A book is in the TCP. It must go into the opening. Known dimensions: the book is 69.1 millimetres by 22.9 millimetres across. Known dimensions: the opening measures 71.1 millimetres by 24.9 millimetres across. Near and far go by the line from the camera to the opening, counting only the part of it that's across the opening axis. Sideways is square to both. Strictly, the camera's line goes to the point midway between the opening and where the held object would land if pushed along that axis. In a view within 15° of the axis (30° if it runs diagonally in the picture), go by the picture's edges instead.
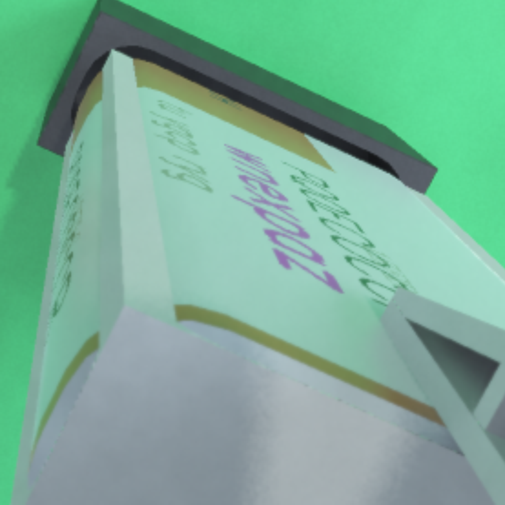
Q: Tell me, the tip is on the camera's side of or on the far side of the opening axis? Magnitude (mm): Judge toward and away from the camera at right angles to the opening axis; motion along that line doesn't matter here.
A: 0.0 mm
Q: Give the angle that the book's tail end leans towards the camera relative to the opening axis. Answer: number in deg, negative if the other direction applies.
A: 0
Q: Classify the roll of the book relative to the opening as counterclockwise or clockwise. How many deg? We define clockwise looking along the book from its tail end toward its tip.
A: 0°
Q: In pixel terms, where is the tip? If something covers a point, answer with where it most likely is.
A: (245, 170)
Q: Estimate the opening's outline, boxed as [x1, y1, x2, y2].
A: [71, 46, 403, 264]
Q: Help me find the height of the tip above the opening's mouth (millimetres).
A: 9.8 mm
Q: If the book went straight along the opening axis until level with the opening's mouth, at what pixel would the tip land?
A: (238, 157)
